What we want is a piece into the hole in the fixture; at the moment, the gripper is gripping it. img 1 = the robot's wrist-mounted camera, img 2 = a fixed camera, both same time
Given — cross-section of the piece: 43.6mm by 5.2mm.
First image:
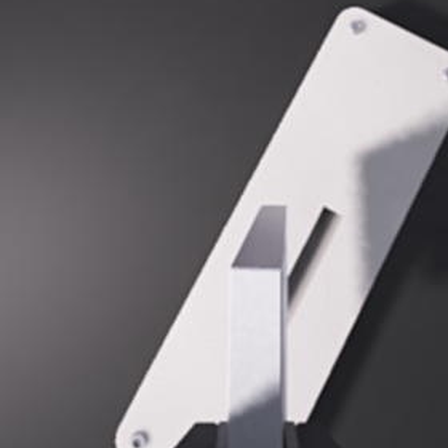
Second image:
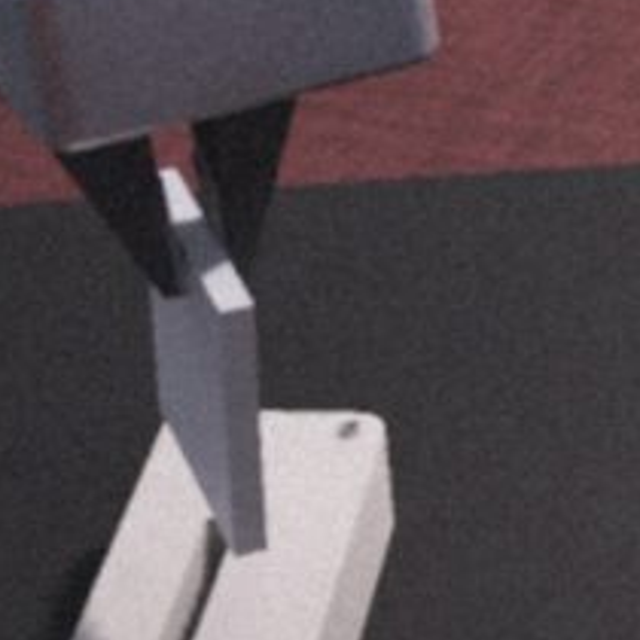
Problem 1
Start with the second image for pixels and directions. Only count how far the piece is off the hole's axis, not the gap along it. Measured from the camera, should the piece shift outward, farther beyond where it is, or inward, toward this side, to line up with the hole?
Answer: Outward
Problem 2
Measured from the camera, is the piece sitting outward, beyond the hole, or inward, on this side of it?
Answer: Inward
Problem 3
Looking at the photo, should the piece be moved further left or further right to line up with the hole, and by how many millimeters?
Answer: Further left, 5.5 mm
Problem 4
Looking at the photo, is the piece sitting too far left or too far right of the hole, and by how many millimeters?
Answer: Too far right, 5.5 mm
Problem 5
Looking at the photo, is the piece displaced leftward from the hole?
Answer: No
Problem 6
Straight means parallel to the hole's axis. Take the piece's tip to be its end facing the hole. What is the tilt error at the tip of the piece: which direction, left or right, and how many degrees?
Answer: Left, 2.9°
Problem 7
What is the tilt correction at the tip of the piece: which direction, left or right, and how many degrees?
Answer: Right, 2.9°
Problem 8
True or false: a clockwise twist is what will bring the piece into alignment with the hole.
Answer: True
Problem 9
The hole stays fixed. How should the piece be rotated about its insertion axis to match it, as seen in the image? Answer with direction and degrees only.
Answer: clockwise 28.0 degrees
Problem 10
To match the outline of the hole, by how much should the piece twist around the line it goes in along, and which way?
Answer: Clockwise, 28.0°.
